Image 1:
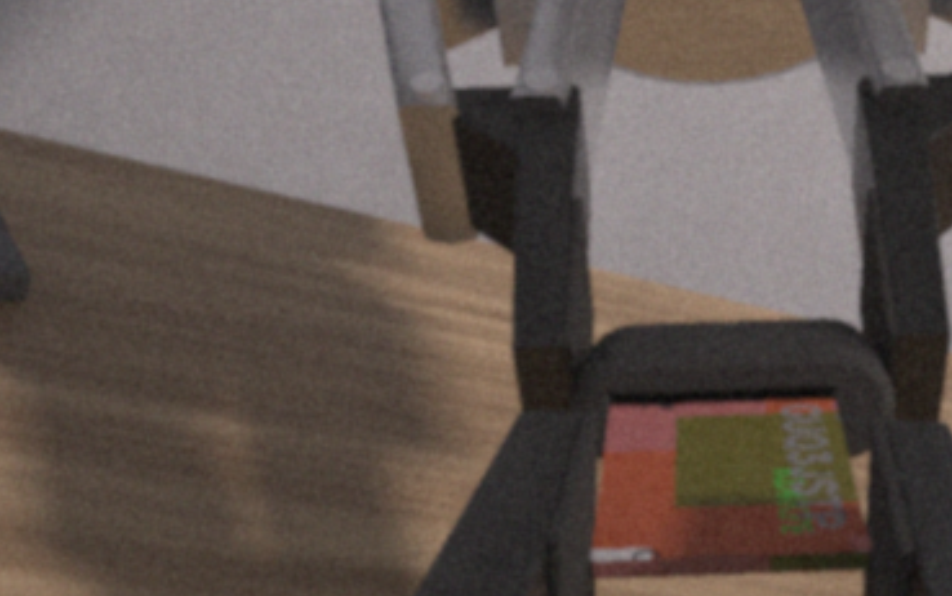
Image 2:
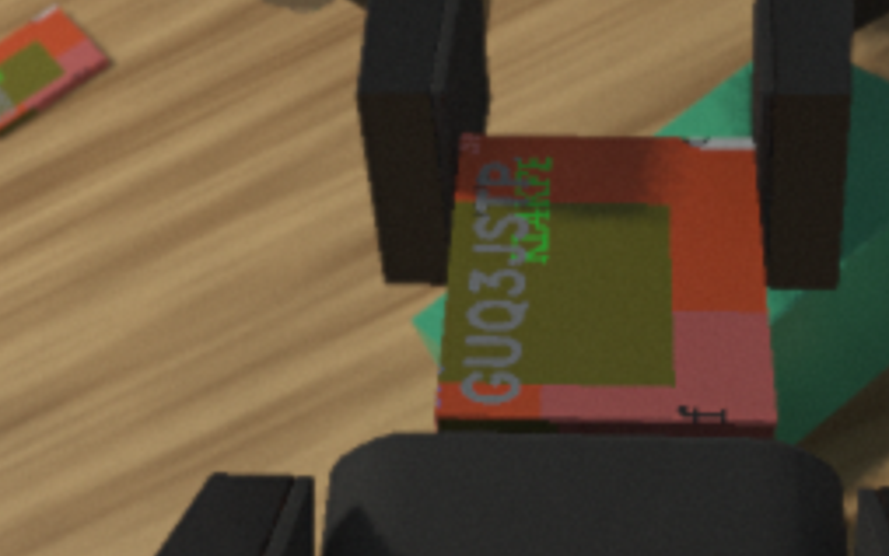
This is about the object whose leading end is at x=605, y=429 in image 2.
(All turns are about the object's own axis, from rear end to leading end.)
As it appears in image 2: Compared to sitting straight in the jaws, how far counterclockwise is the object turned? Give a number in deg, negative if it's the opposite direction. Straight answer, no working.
-2.7

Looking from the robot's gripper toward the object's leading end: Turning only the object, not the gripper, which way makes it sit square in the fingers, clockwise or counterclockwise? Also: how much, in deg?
clockwise, 2.7°

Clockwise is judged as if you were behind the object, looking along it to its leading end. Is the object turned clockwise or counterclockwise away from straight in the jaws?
counterclockwise
